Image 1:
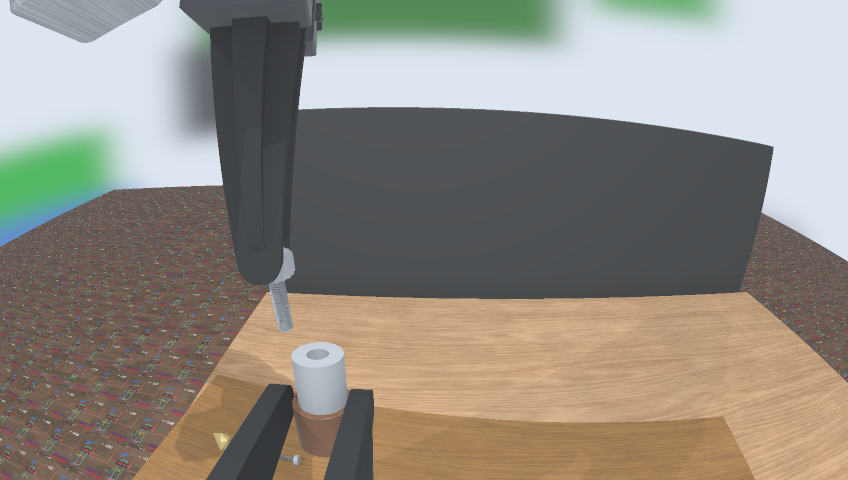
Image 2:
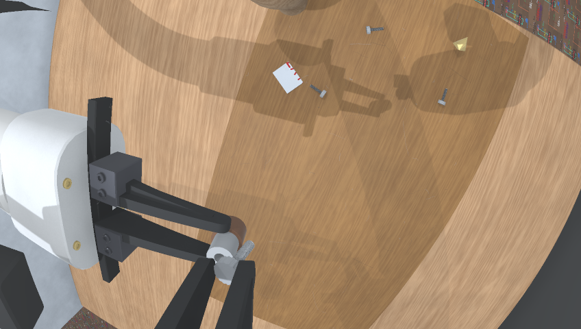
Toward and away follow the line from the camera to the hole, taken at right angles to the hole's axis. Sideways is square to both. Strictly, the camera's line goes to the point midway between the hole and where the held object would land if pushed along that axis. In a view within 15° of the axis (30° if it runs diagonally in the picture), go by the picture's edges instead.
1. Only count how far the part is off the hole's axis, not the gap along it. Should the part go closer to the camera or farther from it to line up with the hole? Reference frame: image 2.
Farther
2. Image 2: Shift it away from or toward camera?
Away
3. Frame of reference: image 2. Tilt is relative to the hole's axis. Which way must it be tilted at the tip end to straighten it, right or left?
left
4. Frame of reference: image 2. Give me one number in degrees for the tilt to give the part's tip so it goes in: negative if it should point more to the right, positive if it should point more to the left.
+15.0°
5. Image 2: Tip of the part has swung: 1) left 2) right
2
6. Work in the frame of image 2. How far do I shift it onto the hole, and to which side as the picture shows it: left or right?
9.7 mm to the left
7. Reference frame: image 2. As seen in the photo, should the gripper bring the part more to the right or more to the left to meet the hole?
It should bring it more to the left.
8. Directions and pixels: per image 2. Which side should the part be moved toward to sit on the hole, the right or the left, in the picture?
left
